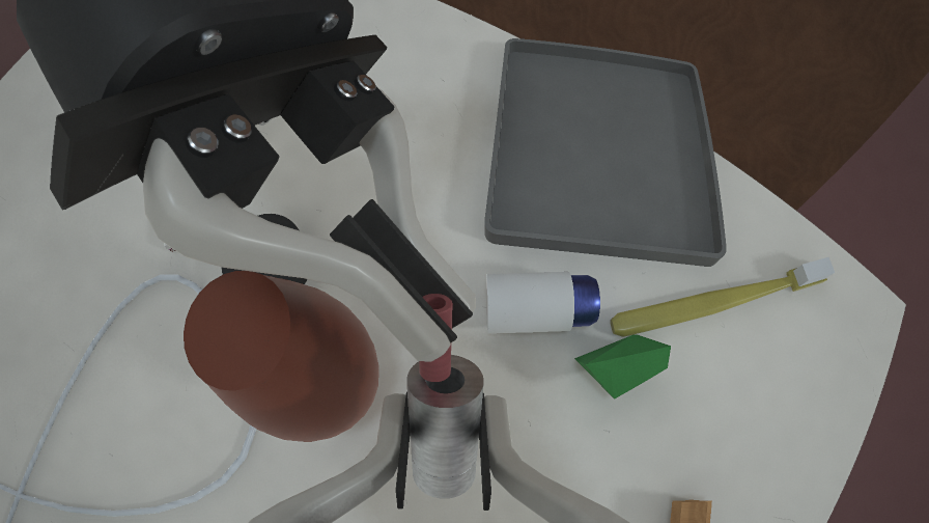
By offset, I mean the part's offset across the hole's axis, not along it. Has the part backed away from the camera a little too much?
Yes

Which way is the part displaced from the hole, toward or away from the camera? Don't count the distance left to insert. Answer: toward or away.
away

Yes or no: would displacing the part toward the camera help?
Yes

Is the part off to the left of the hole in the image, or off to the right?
It's off to the left.
